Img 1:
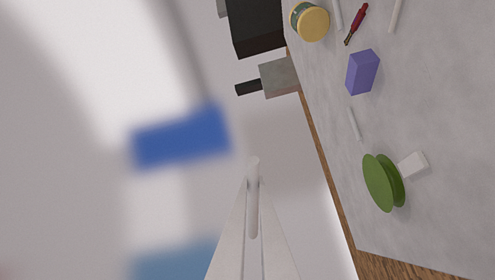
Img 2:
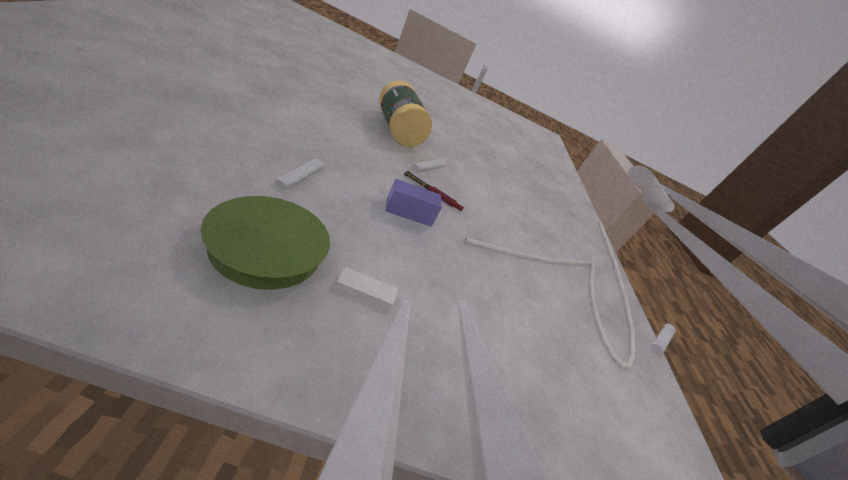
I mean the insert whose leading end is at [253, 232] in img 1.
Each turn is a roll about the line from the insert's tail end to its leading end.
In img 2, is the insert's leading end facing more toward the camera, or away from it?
Toward
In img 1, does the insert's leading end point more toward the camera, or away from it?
Away
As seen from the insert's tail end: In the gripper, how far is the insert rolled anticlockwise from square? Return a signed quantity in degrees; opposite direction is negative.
-5
